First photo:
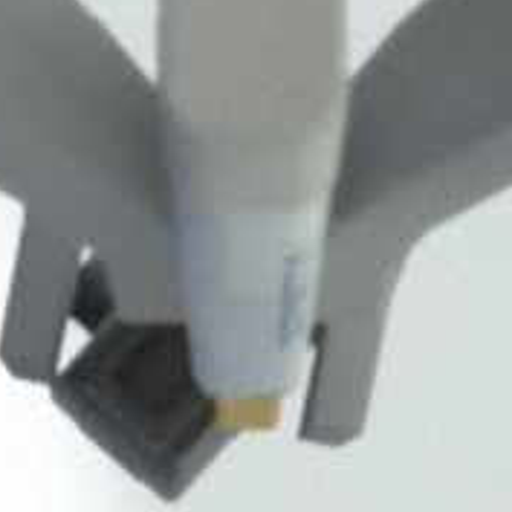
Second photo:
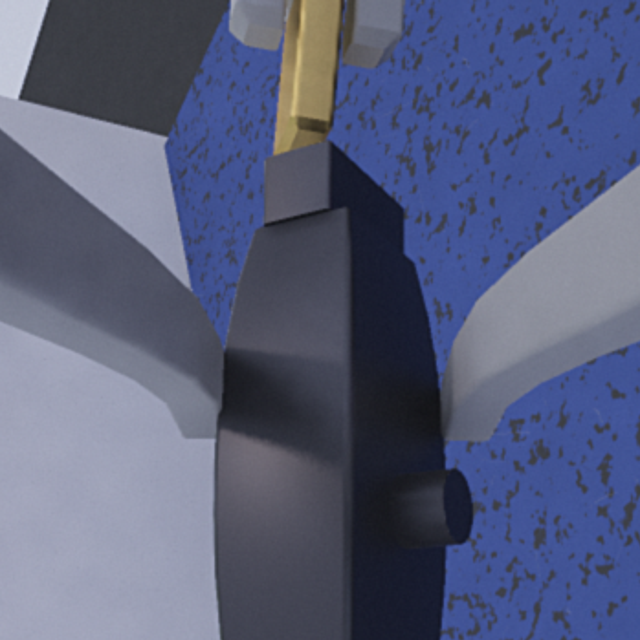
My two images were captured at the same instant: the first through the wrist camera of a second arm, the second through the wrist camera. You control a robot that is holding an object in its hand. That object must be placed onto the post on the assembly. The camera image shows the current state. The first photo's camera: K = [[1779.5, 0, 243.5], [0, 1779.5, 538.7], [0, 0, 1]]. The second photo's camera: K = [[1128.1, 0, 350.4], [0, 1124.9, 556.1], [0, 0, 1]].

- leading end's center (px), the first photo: [195, 330]
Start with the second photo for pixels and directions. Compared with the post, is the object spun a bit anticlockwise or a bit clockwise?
anticlockwise
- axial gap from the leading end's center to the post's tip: 4.5 mm
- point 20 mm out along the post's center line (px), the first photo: [247, 387]
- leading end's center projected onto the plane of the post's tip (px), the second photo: [340, 151]
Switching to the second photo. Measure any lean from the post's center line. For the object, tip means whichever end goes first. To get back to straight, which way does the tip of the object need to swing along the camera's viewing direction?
Toward the camera
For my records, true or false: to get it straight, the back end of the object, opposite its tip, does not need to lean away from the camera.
False
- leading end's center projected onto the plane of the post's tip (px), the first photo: [194, 318]
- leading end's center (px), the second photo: [337, 183]
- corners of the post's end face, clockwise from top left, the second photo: [297, 128], [324, 133], [304, 172], [280, 167]
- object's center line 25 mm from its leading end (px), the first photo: [189, 352]
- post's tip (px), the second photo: [301, 151]
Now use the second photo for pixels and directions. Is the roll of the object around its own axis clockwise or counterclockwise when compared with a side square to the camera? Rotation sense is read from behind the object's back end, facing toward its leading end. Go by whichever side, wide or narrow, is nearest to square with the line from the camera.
counterclockwise
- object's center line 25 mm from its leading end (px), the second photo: [336, 355]
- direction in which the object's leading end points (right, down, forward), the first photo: [0.06, 0.02, -1.00]
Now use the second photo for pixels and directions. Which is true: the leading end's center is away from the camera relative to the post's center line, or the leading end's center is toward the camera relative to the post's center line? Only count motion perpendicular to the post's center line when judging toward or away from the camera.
toward
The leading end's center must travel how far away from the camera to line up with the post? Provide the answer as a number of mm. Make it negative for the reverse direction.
+1.5
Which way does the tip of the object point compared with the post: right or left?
Left
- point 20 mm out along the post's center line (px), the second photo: [288, 291]
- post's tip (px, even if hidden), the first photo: [248, 342]
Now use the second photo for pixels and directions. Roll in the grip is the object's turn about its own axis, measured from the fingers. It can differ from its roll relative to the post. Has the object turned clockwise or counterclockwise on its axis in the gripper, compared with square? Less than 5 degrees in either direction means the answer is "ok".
counterclockwise
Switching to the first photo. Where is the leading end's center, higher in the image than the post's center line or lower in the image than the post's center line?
higher
